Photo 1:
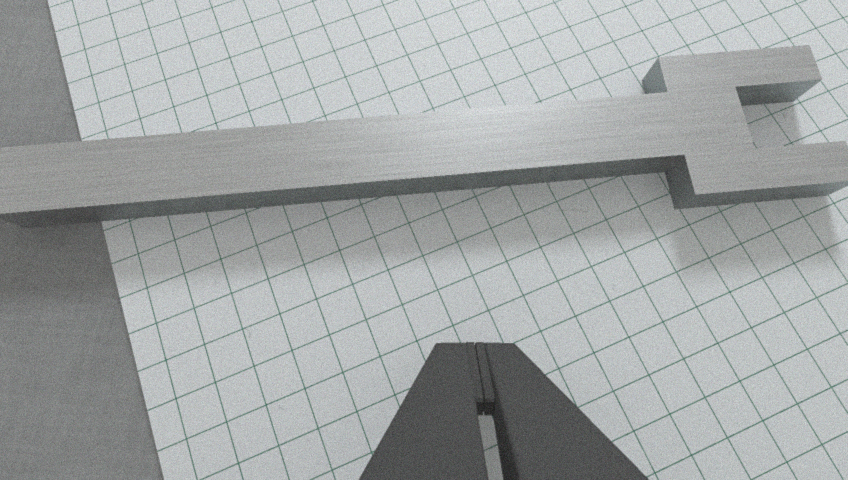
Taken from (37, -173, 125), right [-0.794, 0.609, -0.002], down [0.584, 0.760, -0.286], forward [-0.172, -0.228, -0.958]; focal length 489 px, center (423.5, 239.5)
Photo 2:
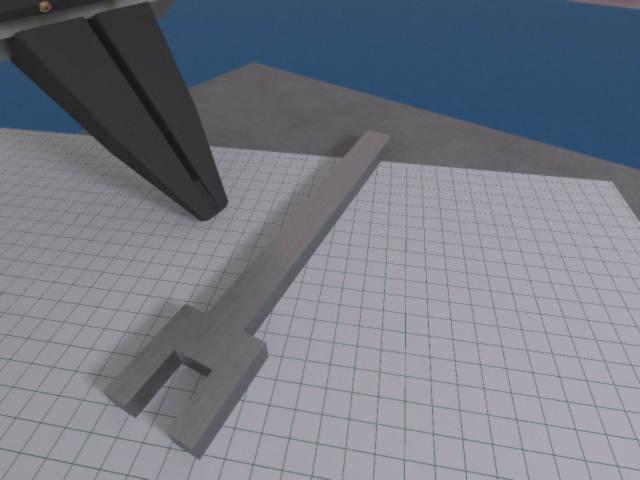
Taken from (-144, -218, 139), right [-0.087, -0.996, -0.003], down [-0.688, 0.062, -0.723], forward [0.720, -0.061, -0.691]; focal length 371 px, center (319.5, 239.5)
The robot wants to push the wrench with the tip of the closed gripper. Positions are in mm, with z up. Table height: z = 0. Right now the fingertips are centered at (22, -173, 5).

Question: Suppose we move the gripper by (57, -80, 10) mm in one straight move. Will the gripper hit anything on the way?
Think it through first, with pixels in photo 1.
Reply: Path of the gripper's tip: (474, 348) to (79, 222)
Height above the table: 5 mm to 15 mm
Nothing is in the way.
Answer: No.

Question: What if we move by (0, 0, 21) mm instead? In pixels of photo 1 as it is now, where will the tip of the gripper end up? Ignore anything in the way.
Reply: (484, 341)
